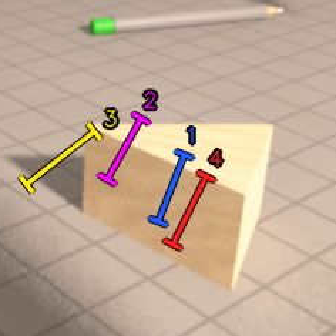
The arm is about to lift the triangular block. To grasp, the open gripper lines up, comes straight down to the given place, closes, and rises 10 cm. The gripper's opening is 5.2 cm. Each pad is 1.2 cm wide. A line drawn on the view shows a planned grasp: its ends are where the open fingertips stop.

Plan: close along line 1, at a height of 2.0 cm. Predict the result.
It's held firmly, and lifts cleanly.
